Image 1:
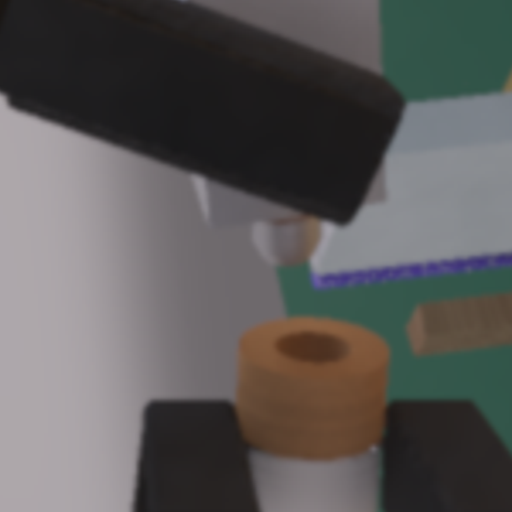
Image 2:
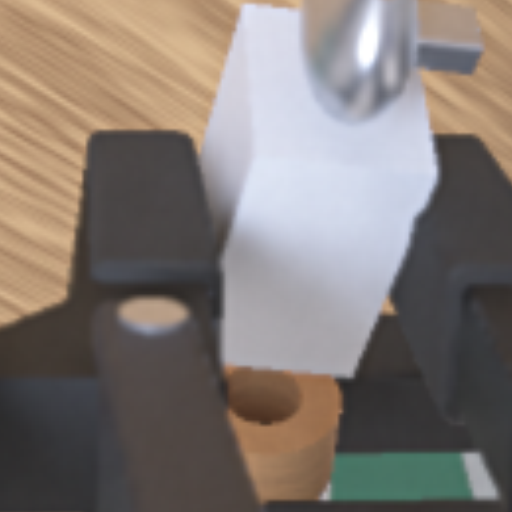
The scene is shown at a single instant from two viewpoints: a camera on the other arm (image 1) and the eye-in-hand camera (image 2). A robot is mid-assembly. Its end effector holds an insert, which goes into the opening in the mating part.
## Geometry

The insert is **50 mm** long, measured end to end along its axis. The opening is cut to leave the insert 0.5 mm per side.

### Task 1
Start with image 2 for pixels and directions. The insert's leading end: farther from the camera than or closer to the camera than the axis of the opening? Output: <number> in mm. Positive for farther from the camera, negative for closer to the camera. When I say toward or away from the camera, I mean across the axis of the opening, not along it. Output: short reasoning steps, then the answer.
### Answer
Image 2: tip at (245, 343), opening at (261, 394)
Image 1: tip at (289, 253), opening at (313, 346)
Let g be the gap along the axis, d the offset away from image 2's camera, and s the offset to the right in image 2
s ≈ -2.0 mm
In image 2 it looks 4.6 mm out along the axis: 0.69 g + 0.72 d + 0.01 s = 4.6
In image 1 it looks -3.1 mm across the axis (right is positive): 1.0 d + 0.09 s = -3.1
Solving: g = 9.7 mm, d = -2.9 mm
Answer: -2.9

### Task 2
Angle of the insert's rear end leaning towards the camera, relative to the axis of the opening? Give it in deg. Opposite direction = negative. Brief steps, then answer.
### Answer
Tip at (245, 343)
30 mm back along its center line: (319, 136)
If it were straight, that would be at (266, 98)
The difference has a component of 26.9 px closer to the camera
At about 7.1 px/mm, that's 26.9 / 7.1 = 3.8 mm
Its rear end leans asin(3.8 / 30) = 7° that way, so its tip points farther from the camera
Answer: 7

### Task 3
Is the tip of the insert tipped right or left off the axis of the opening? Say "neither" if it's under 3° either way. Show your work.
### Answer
Tip at (245, 343)
30 mm back along its center line: (319, 136)
If it were straight, that would be at (266, 98)
The difference has a component of 55.7 px right
At about 11.65 px/mm, that's 55.7 / 11.65 = 4.8 mm
Its rear end leans asin(4.8 / 30) = 9° that way, so its tip points left
Answer: Left

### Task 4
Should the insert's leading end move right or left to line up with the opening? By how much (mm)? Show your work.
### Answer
Tip at (245, 343), opening at (261, 394)
Gap along the axis ≈ 9.7 mm
Pushed straight in, it lands at (240, 413)
Its miss has a component of 20.0 px left
Scale that way ≈ 10.04 px/mm
Offset = 20.0 / 10.04 = 2.0 mm
Answer: Right, 2.0 mm
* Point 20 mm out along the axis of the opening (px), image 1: (324, 165)
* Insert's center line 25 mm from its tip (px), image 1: (271, 29)
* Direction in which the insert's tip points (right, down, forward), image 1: [0.12, 0.86, 0.50]
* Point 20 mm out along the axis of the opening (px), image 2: (275, 246)
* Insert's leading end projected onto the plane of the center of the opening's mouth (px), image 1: (284, 338)

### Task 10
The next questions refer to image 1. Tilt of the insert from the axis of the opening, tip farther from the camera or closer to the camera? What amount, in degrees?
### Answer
Farther, 10°

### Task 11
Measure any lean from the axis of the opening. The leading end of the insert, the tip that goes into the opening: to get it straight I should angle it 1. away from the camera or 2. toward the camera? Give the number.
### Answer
2
